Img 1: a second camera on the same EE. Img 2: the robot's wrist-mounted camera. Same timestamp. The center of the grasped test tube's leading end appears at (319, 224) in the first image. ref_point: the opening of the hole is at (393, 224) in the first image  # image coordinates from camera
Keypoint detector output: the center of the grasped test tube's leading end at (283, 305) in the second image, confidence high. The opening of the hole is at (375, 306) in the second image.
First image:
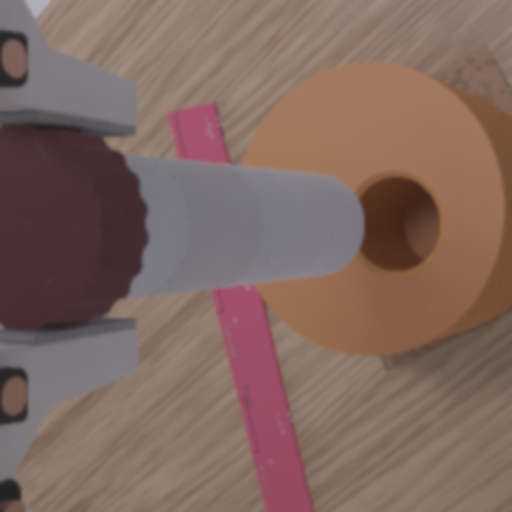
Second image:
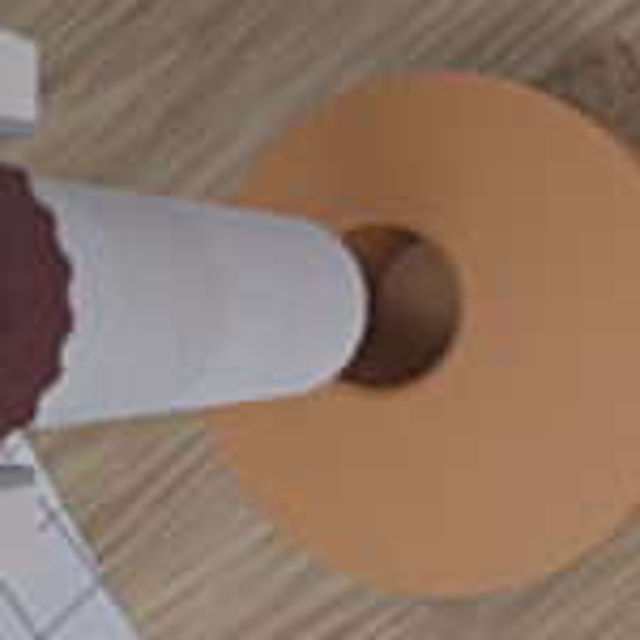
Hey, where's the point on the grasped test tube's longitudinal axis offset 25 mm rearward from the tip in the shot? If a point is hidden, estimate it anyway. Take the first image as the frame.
(263, 225)
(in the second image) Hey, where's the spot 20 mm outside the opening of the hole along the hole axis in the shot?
(330, 306)
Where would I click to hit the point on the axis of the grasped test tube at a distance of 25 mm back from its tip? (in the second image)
(202, 305)
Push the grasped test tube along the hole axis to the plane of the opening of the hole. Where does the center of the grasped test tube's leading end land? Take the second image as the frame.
(382, 306)
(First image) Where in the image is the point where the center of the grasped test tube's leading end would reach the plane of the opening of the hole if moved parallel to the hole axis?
(389, 224)
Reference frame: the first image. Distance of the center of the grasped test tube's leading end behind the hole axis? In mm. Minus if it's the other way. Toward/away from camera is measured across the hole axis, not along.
1
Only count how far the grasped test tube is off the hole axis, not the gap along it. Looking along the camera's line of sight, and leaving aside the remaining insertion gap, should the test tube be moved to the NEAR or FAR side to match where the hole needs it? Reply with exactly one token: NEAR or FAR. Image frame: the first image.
NEAR
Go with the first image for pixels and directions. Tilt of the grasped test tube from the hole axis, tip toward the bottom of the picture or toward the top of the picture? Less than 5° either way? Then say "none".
none
